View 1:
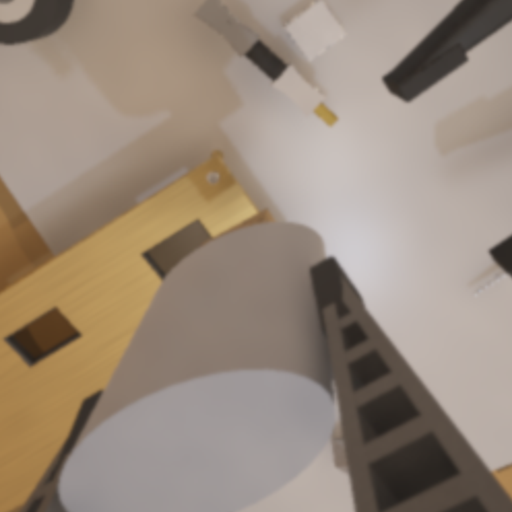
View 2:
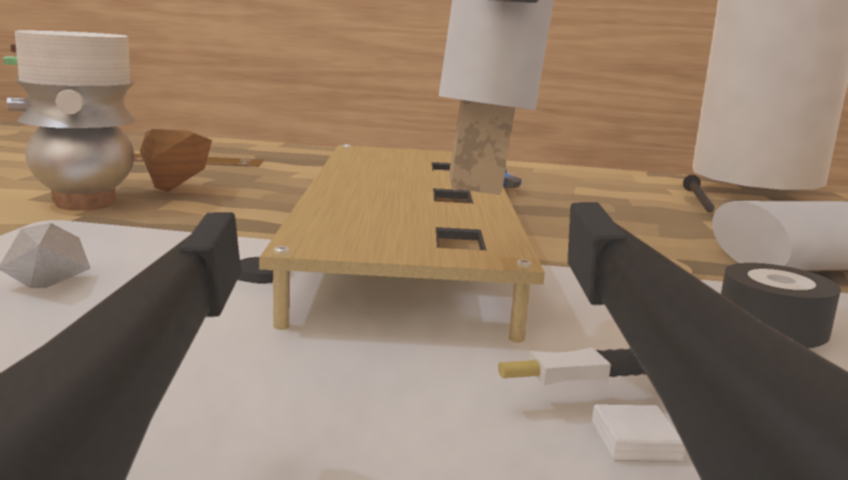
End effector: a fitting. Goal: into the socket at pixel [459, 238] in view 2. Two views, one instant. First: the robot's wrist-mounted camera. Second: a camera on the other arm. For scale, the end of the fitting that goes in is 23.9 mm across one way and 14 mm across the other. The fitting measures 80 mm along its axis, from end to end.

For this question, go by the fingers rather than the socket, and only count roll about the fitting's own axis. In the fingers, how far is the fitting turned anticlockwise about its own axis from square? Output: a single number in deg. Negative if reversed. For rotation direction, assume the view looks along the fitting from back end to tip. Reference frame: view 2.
-1

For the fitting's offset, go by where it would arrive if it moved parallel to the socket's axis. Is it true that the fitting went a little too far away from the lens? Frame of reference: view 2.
No

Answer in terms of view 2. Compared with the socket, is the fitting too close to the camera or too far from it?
Too close

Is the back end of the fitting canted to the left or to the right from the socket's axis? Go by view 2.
right

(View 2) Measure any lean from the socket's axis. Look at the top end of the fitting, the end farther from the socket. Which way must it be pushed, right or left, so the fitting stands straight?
Left

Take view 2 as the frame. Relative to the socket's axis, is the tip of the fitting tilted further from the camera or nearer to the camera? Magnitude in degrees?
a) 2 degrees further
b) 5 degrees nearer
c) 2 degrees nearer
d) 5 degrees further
b

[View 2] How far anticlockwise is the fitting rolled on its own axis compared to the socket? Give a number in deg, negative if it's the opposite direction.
-1
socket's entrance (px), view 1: (181, 252)
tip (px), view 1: (246, 241)
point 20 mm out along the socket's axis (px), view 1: (174, 282)
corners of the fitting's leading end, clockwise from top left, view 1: (205, 241), (266, 208), (288, 242), (228, 273)
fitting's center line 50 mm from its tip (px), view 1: (220, 342)
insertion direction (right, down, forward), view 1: [-0.04, -0.29, 0.96]
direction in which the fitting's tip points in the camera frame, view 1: [0.07, -0.27, 0.96]
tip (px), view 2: (473, 186)
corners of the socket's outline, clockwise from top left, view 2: (438, 227), (478, 229), (483, 249), (439, 247)
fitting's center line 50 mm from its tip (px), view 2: (501, 8)
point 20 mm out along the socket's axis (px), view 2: (464, 179)
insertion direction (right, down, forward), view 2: [-0.06, 0.96, 0.27]
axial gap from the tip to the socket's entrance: 24.0 mm
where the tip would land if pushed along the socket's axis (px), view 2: (467, 265)
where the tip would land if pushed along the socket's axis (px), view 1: (247, 210)

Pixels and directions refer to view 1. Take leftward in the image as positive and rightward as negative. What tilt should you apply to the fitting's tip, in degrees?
7°

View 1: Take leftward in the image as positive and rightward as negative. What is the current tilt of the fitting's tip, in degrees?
-7°

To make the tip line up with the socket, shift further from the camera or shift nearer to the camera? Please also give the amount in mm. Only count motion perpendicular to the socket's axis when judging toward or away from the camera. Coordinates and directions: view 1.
further, 20.3 mm

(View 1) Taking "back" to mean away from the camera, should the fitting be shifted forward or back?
back
